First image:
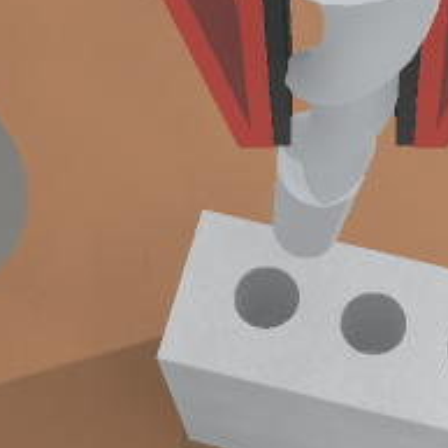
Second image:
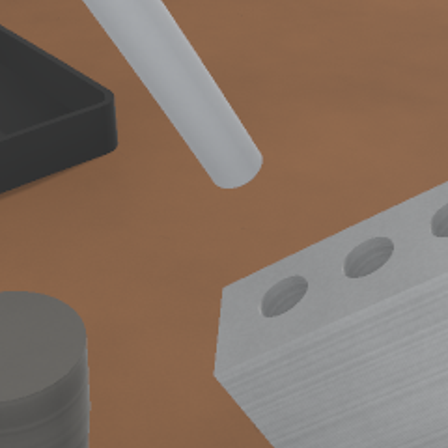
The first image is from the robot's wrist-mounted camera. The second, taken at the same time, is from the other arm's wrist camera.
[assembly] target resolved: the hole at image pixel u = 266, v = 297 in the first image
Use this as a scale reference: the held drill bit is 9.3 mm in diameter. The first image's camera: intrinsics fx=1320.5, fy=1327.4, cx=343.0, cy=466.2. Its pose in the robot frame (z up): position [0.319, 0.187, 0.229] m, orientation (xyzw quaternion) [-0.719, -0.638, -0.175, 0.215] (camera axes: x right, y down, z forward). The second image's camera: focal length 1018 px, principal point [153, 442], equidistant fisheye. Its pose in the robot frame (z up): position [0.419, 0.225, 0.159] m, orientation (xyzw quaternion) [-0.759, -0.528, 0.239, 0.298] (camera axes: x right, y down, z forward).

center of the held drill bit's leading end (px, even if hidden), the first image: [306, 225]
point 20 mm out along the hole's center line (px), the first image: [258, 243]
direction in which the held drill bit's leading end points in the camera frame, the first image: [-0.06, -0.04, 1.00]
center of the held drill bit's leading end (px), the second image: [239, 170]
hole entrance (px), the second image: [283, 296]
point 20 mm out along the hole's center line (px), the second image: [222, 216]
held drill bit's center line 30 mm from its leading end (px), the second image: [155, 47]
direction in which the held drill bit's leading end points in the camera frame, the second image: [0.47, 0.44, 0.76]
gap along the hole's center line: 25.2 mm
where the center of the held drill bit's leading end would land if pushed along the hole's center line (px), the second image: [314, 274]
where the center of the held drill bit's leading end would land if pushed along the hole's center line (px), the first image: [310, 295]
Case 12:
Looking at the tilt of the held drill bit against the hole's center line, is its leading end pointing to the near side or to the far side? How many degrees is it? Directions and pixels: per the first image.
far side, 18°
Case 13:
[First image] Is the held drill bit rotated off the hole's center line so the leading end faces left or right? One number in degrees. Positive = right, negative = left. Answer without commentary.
-2
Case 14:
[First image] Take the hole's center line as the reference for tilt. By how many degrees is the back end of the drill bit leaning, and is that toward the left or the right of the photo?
2°, toward the right.
